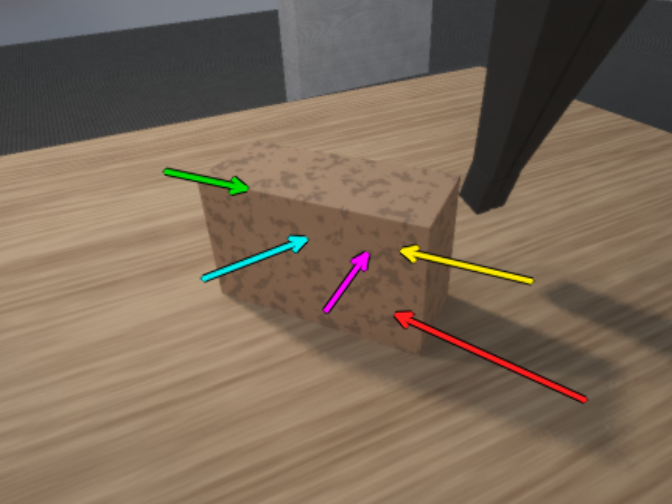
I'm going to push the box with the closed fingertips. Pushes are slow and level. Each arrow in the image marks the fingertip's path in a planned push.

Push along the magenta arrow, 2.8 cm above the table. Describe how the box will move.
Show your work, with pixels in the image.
The push goes from [326, 310] to [366, 255].
In the image, it goes mostly up.
The center of mass is at [329, 239]. Projected to the push's height, it's at [329, 234].
The push's line passes right of the center of mass.
Pushing up, right of the center of mass, turns it counterclockwise.
Answer: It slides, and turns counterclockwise by about 20° (seen from above).
